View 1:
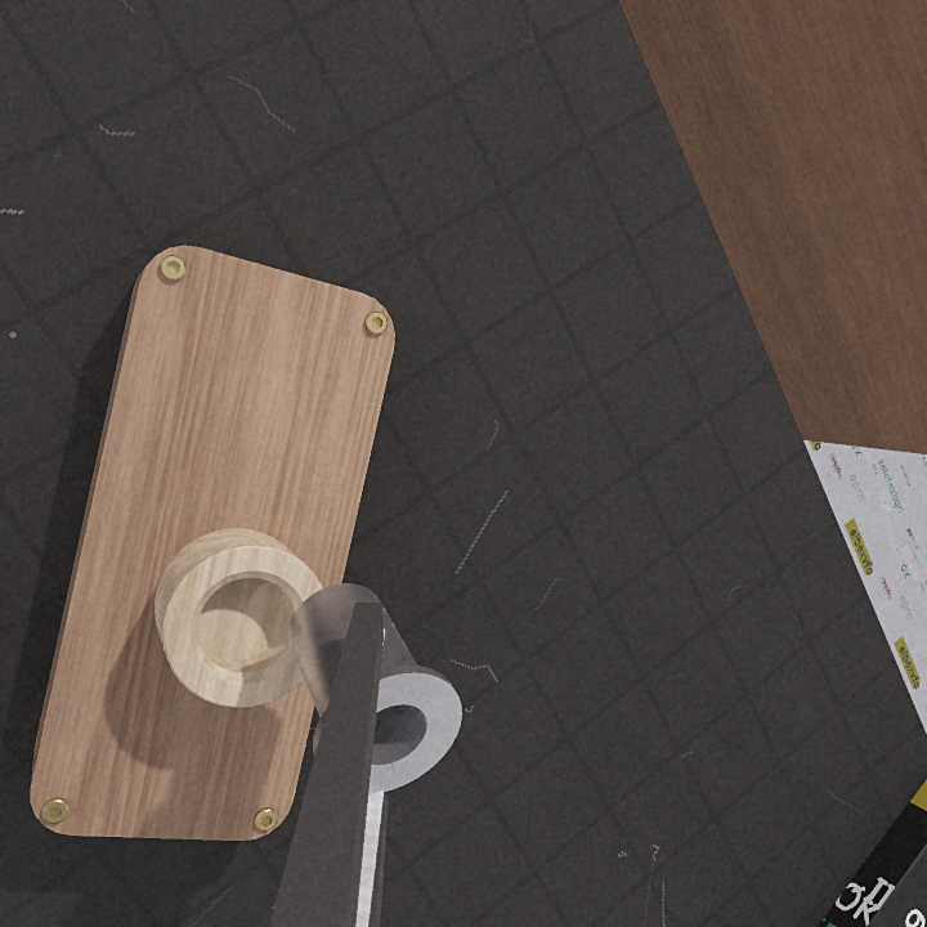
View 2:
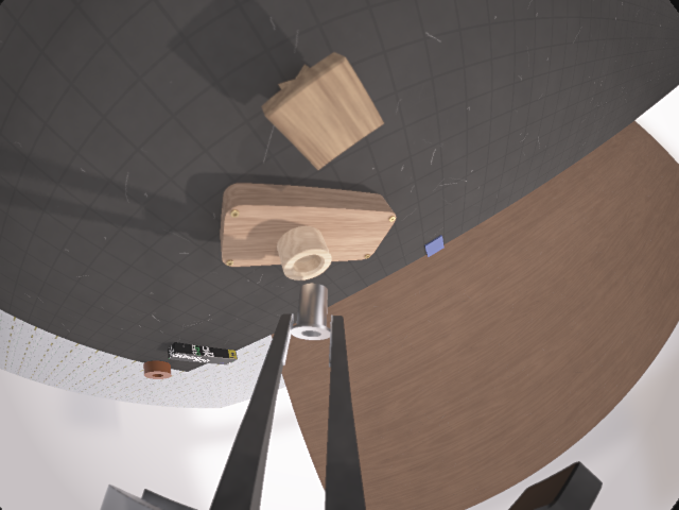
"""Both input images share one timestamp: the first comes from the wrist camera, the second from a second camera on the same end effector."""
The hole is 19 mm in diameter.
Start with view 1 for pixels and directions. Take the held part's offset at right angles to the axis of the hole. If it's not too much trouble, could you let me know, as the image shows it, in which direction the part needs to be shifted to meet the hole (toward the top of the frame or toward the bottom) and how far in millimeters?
Toward the bottom of the frame, 1.7 mm

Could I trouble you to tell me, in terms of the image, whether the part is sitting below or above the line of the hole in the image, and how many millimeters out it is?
Above, 1.7 mm

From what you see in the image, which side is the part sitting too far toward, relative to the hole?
The right

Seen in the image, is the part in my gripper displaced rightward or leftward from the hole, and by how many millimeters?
Rightward, 14.6 mm

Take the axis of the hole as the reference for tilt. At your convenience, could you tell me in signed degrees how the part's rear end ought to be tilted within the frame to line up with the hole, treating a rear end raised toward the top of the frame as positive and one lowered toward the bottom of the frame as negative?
+21°

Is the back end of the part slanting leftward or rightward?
It slants rightward.
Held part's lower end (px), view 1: [336, 624]
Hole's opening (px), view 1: [249, 627]
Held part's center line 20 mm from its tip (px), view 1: [370, 693]
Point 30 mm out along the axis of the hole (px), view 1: [281, 676]
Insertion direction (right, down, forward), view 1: [-0.38, -0.11, 0.92]
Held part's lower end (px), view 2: [313, 290]
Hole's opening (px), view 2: [308, 266]
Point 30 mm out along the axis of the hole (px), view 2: [322, 306]
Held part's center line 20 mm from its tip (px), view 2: [312, 318]
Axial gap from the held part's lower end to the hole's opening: 10.2 mm
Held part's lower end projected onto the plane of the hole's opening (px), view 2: [309, 278]
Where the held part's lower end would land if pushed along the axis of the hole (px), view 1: [323, 611]

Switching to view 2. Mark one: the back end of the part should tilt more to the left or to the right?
right

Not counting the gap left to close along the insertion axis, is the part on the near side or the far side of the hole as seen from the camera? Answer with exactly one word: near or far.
far

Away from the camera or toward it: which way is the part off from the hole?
away
